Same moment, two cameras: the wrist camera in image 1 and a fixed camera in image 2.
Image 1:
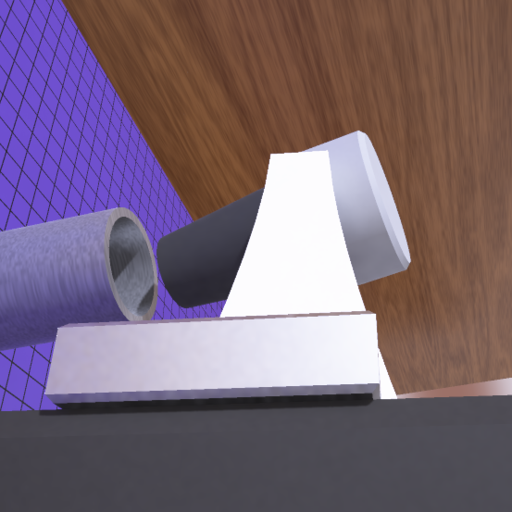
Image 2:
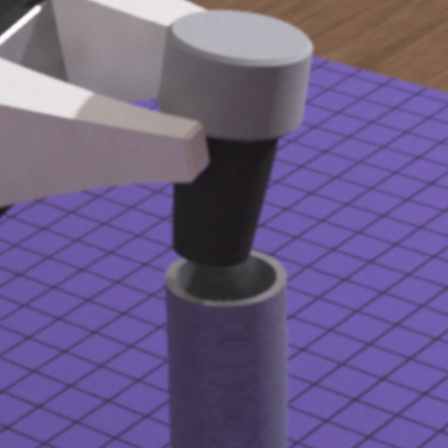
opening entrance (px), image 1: [133, 266]
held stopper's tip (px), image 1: [176, 272]
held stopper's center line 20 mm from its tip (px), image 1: [267, 240]
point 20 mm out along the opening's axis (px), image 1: [229, 247]
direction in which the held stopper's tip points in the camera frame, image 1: [-0.93, 0.32, 0.20]
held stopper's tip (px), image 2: [210, 249]
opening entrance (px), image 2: [225, 276]
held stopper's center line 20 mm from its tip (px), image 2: [223, 155]
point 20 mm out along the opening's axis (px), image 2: [223, 185]
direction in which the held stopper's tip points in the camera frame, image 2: [-0.08, 0.91, 0.41]
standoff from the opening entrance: 7.5 mm
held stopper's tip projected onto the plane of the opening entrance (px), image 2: [211, 283]
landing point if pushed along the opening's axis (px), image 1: [141, 278]
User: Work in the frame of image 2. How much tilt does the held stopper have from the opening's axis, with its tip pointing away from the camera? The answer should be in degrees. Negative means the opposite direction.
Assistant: -3
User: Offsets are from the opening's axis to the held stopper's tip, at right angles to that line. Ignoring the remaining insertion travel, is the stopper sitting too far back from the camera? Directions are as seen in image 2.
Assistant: No.
